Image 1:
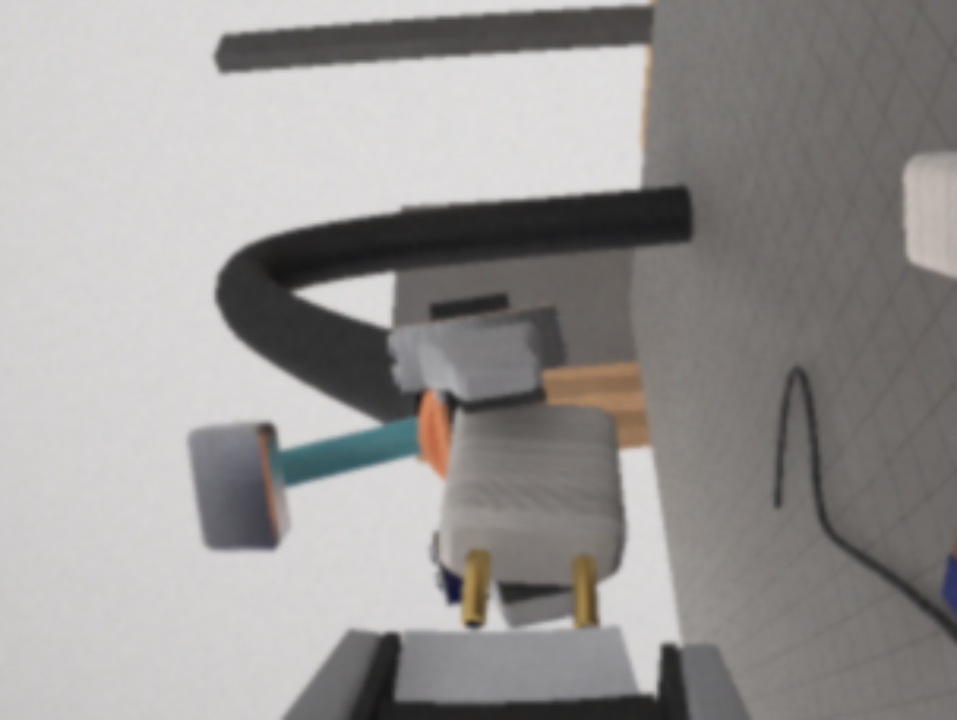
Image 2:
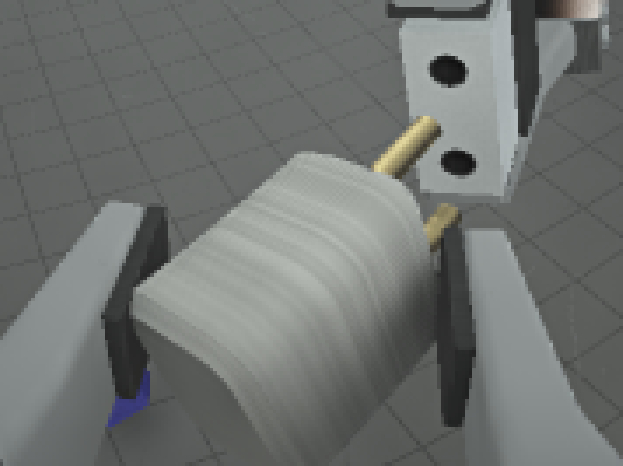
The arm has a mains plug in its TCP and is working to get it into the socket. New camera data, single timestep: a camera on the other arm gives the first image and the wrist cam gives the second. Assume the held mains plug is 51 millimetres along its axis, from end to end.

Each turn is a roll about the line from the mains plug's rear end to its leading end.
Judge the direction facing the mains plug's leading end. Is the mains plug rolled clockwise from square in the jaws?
Yes

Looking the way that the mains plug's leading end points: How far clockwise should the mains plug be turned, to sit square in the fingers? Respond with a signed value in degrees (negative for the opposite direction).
17

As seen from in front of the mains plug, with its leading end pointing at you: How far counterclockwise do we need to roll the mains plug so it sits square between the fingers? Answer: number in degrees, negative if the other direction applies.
17

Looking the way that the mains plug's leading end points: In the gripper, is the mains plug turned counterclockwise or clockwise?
Counterclockwise
